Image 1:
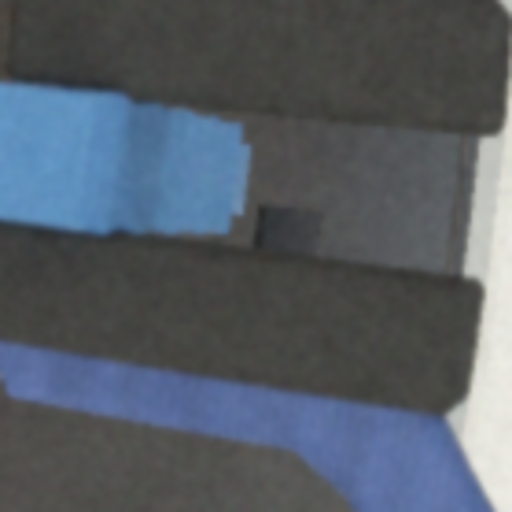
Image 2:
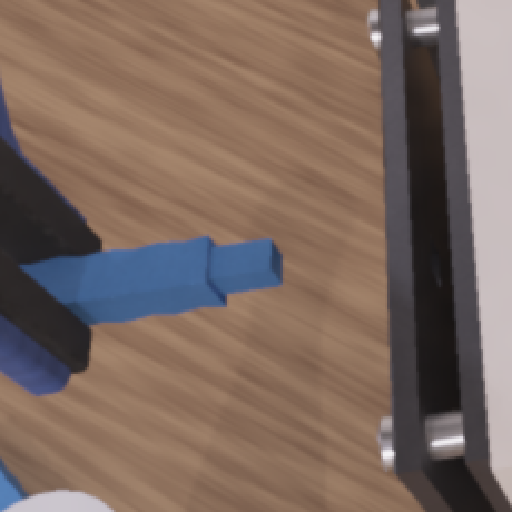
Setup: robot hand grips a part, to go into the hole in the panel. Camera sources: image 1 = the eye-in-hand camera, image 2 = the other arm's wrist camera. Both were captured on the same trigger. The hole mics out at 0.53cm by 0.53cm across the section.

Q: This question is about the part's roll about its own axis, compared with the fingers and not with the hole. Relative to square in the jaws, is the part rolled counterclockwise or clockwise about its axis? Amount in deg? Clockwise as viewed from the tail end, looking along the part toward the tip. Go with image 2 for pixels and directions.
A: 0°
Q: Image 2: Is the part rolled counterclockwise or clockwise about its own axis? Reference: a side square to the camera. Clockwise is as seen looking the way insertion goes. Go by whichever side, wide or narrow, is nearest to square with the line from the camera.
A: counterclockwise
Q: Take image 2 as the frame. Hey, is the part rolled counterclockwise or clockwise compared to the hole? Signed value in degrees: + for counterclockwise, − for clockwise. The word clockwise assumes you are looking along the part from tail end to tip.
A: 0
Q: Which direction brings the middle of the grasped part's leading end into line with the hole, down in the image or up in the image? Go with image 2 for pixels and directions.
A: down
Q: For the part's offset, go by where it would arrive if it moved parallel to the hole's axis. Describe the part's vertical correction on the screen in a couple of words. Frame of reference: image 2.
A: Move it down
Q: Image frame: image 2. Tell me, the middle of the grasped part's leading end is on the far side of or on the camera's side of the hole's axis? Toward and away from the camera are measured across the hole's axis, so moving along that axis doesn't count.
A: far side
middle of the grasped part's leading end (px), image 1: (216, 176)
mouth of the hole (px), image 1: (285, 242)
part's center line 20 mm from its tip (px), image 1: (126, 165)
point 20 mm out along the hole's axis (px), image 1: (220, 244)
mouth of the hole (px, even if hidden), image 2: (411, 264)
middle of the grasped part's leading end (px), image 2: (276, 262)
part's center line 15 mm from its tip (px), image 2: (158, 280)
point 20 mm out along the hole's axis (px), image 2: (252, 289)
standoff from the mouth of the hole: 18 mm
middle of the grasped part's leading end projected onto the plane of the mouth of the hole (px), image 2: (413, 241)
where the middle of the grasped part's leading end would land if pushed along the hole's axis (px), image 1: (273, 183)
